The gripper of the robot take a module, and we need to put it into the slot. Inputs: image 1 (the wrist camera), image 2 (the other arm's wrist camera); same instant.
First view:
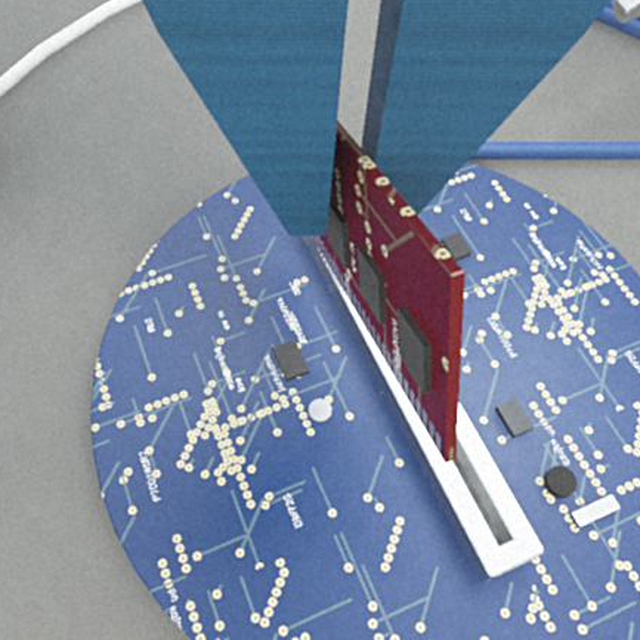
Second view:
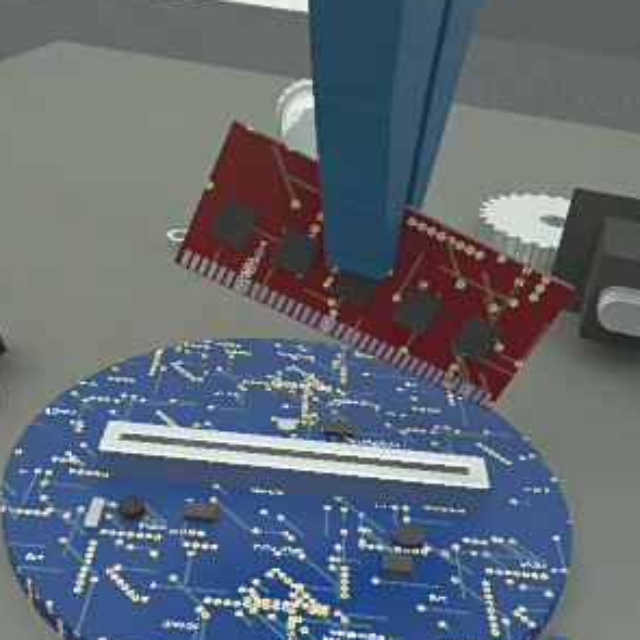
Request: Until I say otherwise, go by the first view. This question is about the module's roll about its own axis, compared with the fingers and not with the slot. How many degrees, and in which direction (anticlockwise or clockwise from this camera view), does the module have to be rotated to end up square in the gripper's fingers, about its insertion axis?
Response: 17.0°, clockwise
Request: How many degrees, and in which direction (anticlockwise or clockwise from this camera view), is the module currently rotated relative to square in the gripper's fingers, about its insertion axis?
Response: 17.0°, anticlockwise
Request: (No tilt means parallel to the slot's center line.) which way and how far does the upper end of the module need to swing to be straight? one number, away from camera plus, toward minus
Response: -15.7°
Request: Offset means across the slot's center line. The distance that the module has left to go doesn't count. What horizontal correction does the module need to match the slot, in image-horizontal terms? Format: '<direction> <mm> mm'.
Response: right 13.0 mm
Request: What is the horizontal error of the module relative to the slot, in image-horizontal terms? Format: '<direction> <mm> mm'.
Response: left 13.0 mm
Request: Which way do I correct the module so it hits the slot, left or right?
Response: right
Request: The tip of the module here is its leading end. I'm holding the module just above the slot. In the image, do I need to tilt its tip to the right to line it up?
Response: No
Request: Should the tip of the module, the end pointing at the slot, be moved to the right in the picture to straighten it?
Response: No
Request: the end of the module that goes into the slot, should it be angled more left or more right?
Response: left
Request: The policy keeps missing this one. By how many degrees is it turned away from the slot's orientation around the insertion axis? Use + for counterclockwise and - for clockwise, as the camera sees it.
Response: -4.1°
